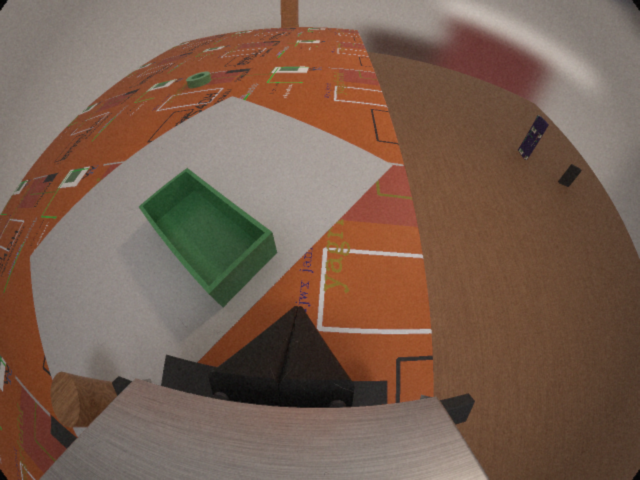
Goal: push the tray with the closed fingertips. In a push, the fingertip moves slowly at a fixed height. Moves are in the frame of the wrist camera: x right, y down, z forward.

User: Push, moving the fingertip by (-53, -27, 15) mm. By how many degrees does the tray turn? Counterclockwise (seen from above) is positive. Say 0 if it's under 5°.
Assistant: 0

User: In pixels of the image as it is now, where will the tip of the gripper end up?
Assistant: (230, 270)
